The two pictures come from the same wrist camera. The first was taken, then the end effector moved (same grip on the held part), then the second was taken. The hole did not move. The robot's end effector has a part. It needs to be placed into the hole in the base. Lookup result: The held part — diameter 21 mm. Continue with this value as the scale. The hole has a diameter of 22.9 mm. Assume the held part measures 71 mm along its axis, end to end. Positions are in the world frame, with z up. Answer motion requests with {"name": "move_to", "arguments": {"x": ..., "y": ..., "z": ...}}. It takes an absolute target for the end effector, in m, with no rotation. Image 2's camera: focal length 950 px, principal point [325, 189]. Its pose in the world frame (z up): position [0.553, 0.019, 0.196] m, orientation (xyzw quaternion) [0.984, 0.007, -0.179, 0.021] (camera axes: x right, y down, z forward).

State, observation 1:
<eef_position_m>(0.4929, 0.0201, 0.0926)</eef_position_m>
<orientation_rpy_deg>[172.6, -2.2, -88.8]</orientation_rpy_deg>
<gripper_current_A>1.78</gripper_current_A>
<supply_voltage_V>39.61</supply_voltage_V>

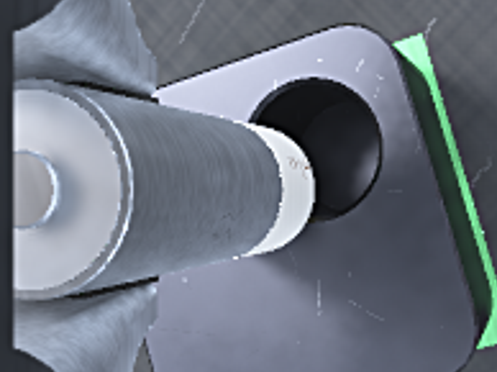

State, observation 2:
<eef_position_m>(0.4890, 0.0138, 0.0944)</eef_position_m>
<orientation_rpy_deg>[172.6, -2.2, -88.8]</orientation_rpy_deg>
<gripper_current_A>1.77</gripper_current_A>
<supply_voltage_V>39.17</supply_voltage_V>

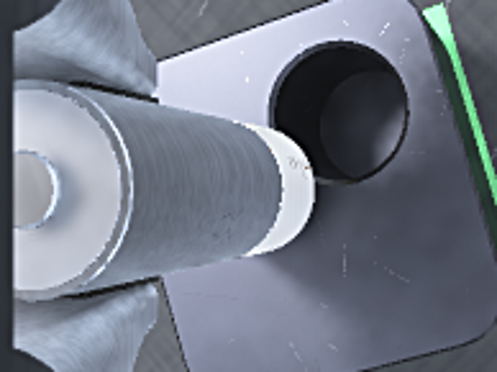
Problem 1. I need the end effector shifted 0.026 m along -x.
{"name": "move_to", "arguments": {"x": 0.4630, "y": 0.0138, "z": 0.0944}}
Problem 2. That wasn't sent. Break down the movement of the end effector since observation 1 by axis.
(-0.0039, -0.0063, 0.0018)
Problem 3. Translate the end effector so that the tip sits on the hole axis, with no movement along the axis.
{"name": "move_to", "arguments": {"x": 0.5012, "y": 0.0270, "z": 0.0923}}
